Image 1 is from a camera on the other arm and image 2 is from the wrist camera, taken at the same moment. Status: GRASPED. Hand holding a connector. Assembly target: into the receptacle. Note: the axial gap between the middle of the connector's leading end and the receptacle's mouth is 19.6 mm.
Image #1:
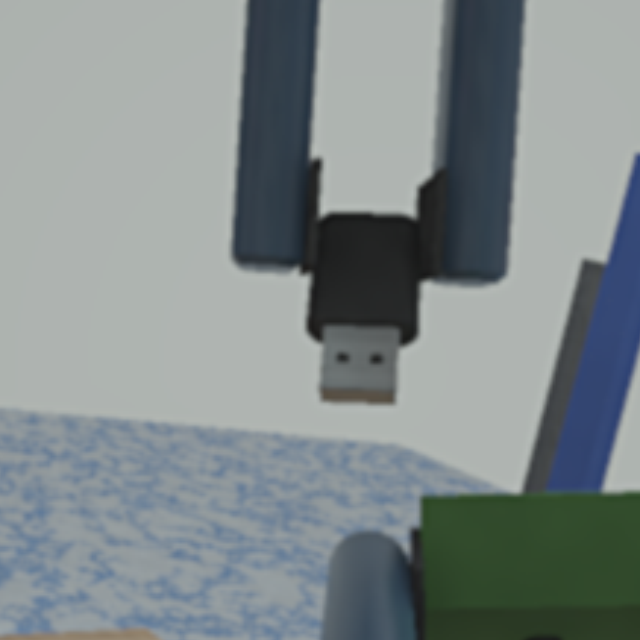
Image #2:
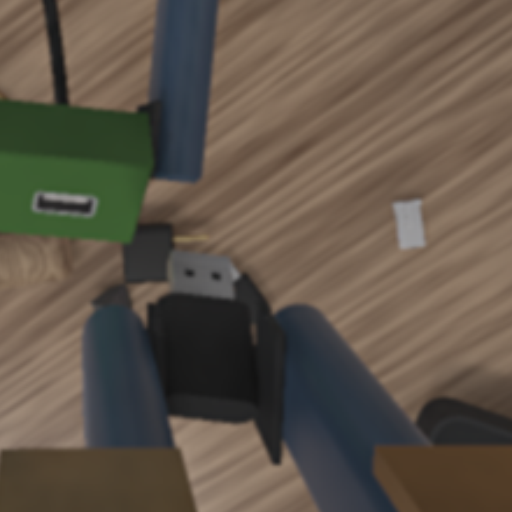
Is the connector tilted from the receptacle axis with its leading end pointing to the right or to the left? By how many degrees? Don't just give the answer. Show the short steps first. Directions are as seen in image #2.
Leading end at [198, 259]
30 mm back along its center line: [207, 388]
If it were straight, that would be at [217, 389]
The difference has a component of 9.8 px to the left
At about 5.63 px/mm, that's 9.8 / 5.63 = 1.7 mm
Its tail end leans asin(1.7 / 30) = 3° that way, so its leading end points to the right
Answer: 3° right
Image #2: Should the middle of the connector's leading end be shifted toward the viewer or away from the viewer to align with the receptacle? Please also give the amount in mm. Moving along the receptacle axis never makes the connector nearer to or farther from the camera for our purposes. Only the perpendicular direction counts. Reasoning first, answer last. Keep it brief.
Image #2: leading end at [198, 259], receptacle at [64, 204]
Image #1: leading end at [357, 397], receptacle at [531, 532]
Let g be the gap along the axis, d the offset away from image #2's camera, and s the offset to the right in image #2
s ≈ 27.2 mm
In image #2 it looks 11.4 mm out along the axis: 0.73 g + 0.68 d - 0.06 s = 11.4
In image #1 it looks 22.6 mm out along the axis: 0.9 g - 0.4 d + 0.15 s = 22.6
Solving: g = 19.7 mm, d = -2.0 mm
Answer: 2.0 mm away
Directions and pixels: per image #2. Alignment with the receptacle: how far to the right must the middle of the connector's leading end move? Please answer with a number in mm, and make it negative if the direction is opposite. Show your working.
Leading end at [198, 259], receptacle at [64, 204]
Gap along the axis ≈ 19.6 mm
Pushed straight in, it lands at [188, 189]
Its miss has a component of 124.8 px to the right
Scale that way ≈ 4.59 px/mm
Offset = 124.8 / 4.59 = 27.2 mm
Answer: -27.2
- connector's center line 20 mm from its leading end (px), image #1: [364, 293]
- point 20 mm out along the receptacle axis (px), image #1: [521, 418]
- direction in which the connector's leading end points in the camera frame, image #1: [-0.04, 0.83, -0.55]
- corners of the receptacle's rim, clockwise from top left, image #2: [38, 194], [94, 199], [90, 214], [35, 209]
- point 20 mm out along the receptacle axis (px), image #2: [65, 275]
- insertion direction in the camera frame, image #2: [0.00, -0.70, 0.71]
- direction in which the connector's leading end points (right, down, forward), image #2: [0.06, -0.69, 0.72]
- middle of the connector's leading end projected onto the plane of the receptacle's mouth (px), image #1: [358, 511]
